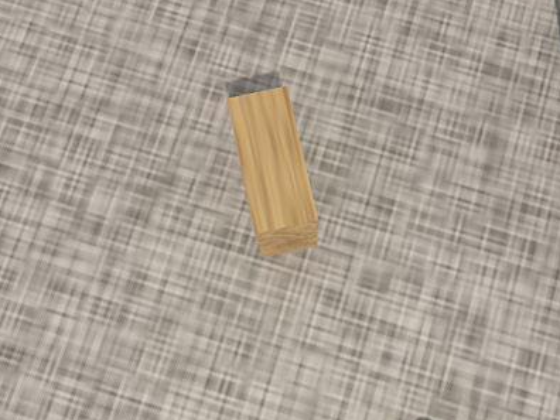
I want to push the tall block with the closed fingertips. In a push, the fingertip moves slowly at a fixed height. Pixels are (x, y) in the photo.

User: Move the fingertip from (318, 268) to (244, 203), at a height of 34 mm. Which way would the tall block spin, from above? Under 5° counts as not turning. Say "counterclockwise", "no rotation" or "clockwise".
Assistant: clockwise
